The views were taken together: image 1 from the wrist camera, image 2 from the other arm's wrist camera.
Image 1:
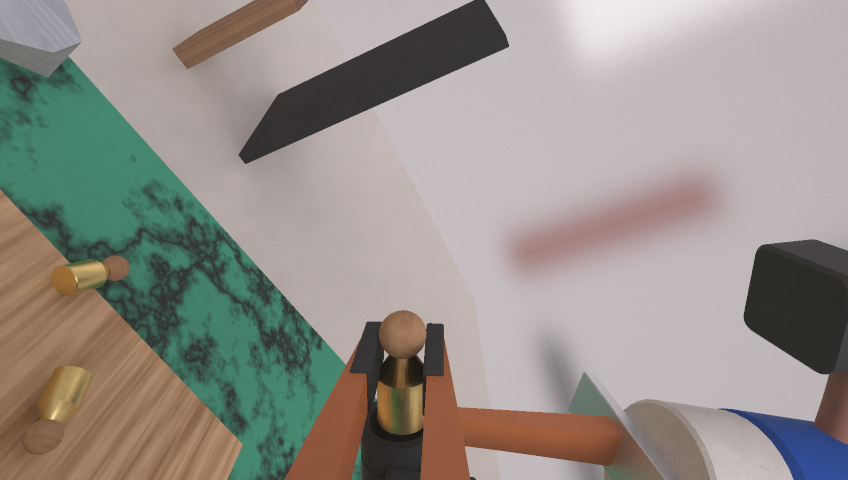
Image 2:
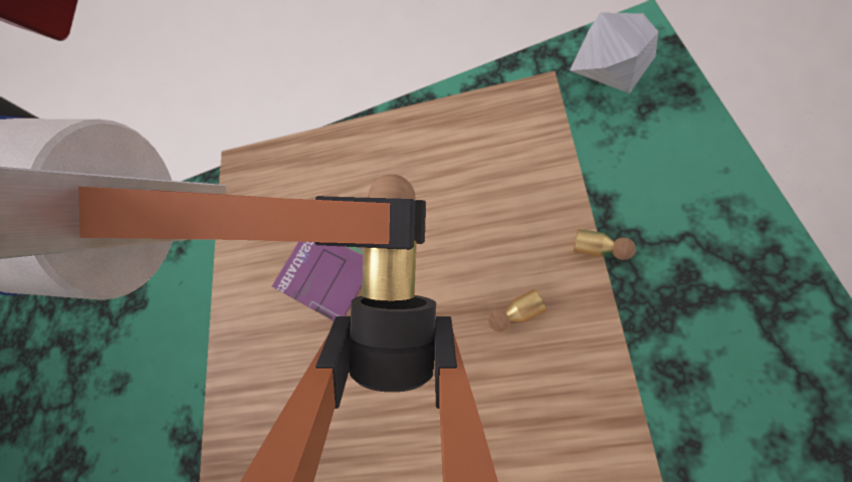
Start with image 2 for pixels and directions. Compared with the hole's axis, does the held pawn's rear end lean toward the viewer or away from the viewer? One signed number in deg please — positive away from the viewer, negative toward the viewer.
0
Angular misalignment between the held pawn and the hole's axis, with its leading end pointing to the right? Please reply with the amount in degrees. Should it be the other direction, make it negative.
0
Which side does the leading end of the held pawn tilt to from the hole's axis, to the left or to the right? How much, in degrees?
0°
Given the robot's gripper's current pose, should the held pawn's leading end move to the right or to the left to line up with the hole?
right
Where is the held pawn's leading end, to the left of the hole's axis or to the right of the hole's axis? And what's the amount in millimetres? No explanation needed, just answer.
left, 2 mm
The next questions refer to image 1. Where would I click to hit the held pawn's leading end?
(402, 418)
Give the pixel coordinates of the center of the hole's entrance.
(400, 419)
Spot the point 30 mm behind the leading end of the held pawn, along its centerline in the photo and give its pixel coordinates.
(402, 337)
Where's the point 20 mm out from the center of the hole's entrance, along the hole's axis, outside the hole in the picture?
(400, 367)
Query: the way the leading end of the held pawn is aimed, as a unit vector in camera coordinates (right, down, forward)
[-0.01, 0.96, 0.28]
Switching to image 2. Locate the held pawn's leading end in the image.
(388, 296)
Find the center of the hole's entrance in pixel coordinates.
(394, 301)
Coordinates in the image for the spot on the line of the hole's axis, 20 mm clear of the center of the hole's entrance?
(396, 239)
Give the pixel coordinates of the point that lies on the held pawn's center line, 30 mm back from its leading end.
(391, 201)
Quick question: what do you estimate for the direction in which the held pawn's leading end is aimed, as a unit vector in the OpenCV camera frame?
[-0.04, 1.00, 0.08]
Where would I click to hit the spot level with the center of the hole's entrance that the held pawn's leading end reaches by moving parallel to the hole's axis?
(388, 301)
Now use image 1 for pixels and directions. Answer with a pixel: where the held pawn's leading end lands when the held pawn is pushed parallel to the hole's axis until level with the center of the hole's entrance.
(402, 423)
